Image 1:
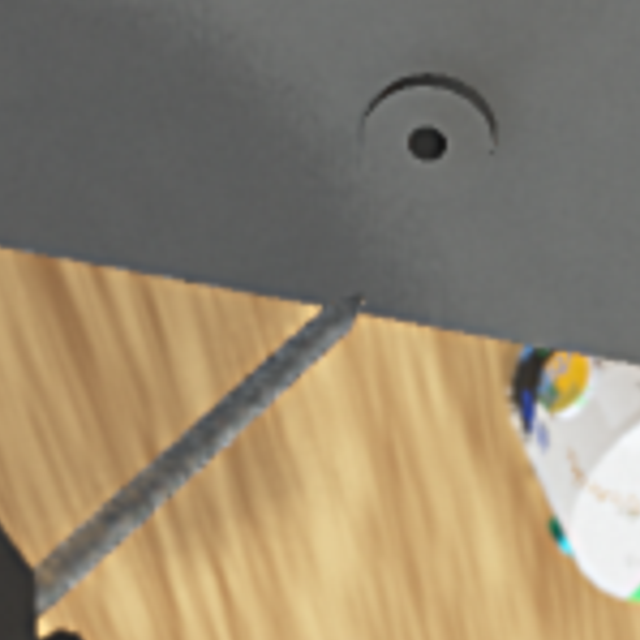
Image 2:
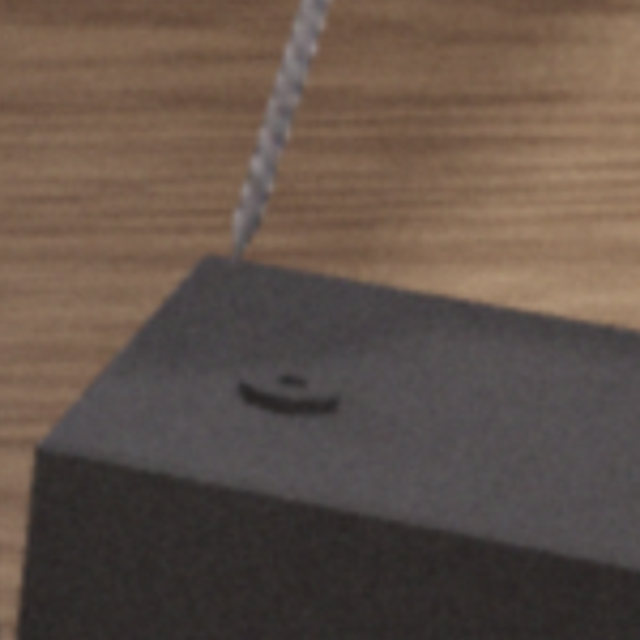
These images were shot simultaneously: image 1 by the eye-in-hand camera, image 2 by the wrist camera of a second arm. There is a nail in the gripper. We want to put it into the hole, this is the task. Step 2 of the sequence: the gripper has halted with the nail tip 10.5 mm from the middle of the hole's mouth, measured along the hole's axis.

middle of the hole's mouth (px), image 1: [427, 144]
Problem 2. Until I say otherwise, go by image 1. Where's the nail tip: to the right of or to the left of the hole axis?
left
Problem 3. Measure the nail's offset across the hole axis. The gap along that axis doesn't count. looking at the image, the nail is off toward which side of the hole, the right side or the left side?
the left side
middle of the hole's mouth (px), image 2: [291, 381]
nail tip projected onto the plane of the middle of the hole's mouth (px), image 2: [220, 360]
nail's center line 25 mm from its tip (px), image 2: [308, 25]
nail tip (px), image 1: [362, 295]
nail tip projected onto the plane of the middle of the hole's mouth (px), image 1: [384, 221]
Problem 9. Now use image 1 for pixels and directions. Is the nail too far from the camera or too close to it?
Too far from the camera, by 8 mm.
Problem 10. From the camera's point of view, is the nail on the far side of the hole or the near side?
The far side
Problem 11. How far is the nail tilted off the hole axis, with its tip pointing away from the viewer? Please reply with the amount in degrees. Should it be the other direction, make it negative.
5
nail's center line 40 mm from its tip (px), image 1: [102, 533]
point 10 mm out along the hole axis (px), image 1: [407, 213]
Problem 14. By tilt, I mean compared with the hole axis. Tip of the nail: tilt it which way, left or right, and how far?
18° to the left
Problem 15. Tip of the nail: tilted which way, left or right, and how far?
18° to the right
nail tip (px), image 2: [233, 263]
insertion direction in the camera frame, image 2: [-0.10, 0.90, 0.42]
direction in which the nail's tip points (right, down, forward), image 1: [0.55, -0.50, 0.66]
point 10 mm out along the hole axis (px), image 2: [306, 288]
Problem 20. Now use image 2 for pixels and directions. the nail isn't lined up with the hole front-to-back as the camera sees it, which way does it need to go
forward, toward the camera
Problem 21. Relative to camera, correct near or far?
Near
